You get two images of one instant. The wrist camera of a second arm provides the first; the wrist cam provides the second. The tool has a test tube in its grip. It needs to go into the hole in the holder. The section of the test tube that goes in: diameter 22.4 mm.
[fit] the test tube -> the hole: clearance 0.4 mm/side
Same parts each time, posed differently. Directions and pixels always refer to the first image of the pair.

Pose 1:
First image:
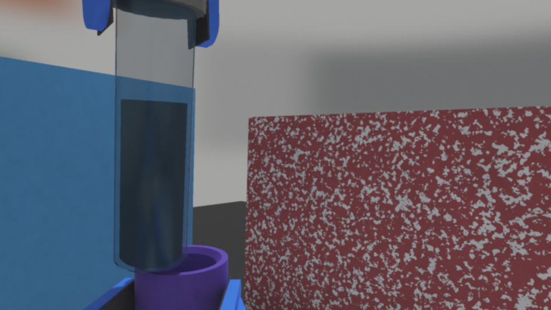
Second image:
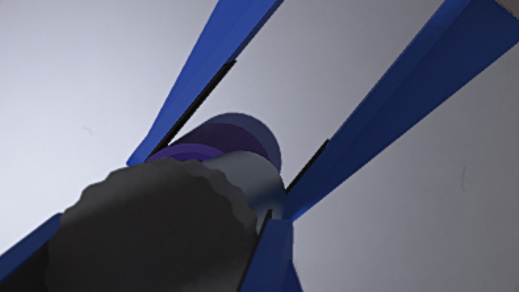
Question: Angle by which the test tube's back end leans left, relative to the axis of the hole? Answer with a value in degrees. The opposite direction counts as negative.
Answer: -2

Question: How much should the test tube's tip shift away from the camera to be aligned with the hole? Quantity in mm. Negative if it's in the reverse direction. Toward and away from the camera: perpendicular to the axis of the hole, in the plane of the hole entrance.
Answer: 8.1
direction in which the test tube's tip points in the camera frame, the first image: [-0.07, 0.99, 0.14]

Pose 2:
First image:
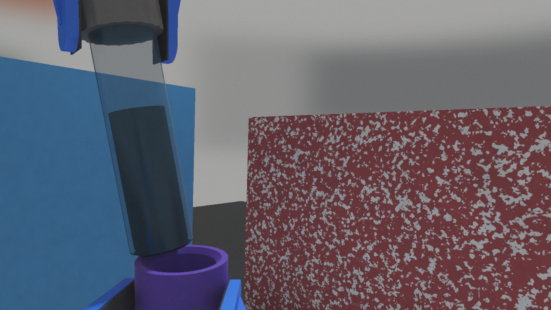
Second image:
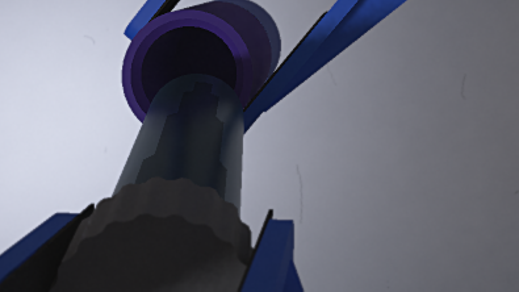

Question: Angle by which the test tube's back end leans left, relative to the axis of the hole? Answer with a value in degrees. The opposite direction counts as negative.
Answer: 9

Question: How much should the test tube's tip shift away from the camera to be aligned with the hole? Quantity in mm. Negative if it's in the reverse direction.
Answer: -7.9
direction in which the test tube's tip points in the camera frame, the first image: [0.16, 0.98, 0.06]

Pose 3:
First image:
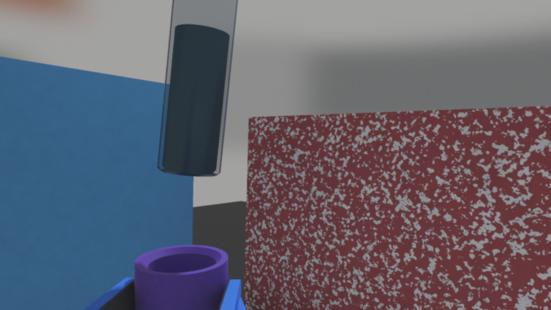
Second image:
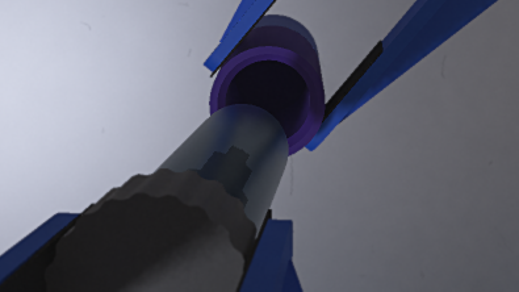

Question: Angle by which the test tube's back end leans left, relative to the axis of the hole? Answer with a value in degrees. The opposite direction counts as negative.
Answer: -6

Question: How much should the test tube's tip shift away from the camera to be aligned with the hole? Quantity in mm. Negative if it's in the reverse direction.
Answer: -6.3
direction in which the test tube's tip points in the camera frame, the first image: [-0.11, 0.99, 0.06]

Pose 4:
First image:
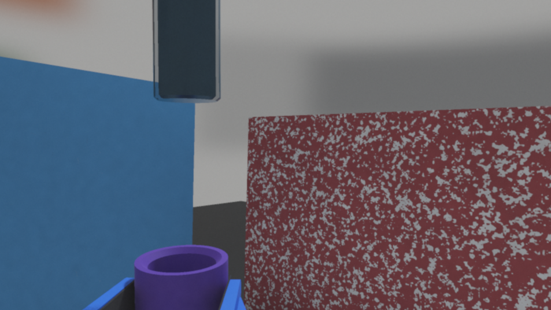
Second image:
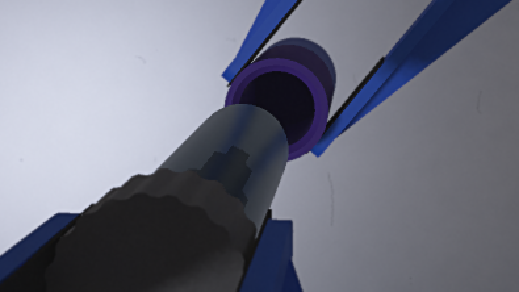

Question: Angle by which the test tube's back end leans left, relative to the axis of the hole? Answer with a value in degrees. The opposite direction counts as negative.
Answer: 0

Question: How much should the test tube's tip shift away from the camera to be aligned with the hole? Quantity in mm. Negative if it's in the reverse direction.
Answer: -1.2
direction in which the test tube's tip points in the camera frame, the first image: [-0.01, 1.00, 0.06]

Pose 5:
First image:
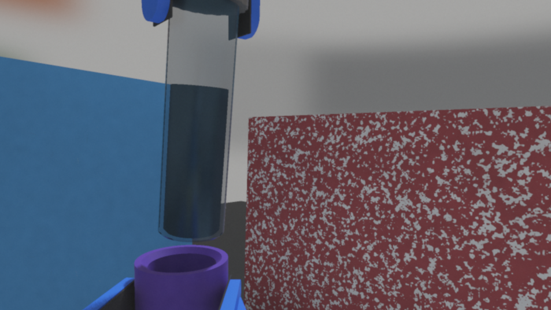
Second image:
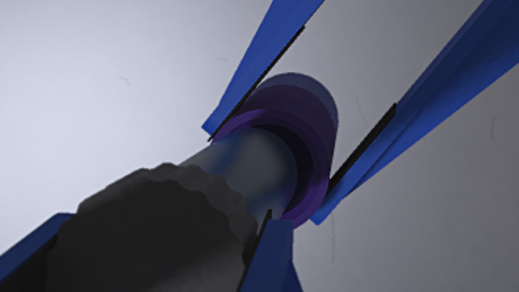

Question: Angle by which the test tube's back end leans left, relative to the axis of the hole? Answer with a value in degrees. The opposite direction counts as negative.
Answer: -4
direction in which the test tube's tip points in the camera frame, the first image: [-0.08, 0.99, 0.11]
